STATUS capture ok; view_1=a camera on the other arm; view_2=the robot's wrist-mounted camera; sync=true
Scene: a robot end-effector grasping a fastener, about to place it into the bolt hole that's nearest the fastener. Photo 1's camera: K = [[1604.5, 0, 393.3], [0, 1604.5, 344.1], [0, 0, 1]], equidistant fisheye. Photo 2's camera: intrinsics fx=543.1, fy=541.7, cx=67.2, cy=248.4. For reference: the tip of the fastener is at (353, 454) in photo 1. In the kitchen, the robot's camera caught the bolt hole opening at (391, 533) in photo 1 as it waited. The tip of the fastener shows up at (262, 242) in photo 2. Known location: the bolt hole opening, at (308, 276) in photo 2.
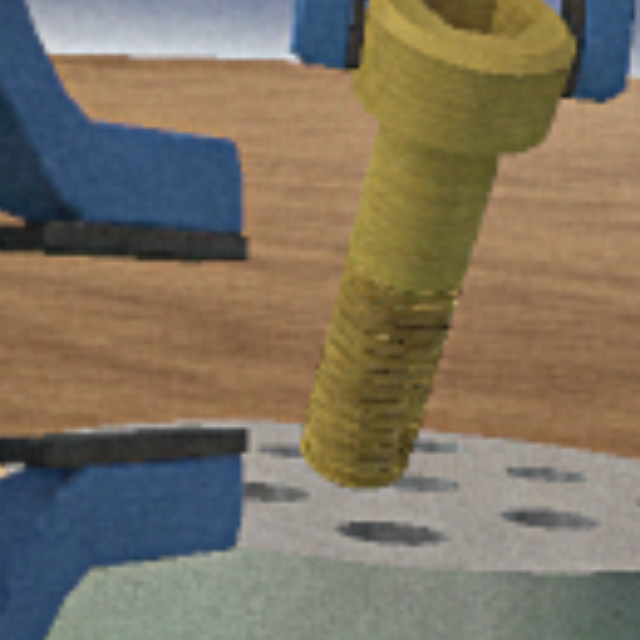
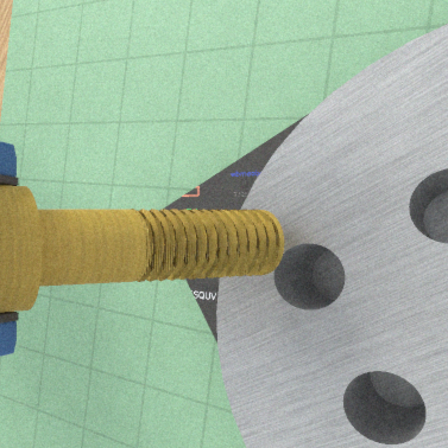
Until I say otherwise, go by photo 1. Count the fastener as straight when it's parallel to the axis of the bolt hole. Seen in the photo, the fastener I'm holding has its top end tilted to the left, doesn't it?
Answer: No

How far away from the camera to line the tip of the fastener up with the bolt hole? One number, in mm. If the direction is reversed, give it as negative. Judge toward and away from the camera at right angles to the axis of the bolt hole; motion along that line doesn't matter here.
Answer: 10.8

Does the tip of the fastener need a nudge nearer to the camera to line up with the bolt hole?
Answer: No

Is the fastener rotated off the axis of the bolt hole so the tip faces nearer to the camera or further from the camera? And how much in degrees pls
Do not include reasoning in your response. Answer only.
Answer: Further, 32 deg

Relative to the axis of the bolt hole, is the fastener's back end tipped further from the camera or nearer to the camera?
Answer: Nearer

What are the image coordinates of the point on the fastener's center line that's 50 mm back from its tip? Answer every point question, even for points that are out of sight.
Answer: (418, 221)

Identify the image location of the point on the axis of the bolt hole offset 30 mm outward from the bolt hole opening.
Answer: (405, 371)

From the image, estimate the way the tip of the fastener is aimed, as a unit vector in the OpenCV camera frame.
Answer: [-0.22, 0.77, 0.59]

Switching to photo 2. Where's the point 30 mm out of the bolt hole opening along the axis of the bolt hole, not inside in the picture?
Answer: (279, 278)

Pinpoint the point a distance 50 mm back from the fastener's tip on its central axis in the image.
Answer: (106, 246)

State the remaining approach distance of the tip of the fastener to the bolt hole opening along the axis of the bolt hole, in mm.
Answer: 15.7 mm

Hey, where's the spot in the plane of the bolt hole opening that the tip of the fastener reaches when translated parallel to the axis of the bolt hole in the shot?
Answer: (278, 244)

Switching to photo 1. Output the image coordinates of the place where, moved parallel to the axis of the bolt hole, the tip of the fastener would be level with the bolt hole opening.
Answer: (346, 541)

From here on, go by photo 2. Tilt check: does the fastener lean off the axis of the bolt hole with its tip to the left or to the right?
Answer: Right

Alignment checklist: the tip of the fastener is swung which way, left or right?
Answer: right
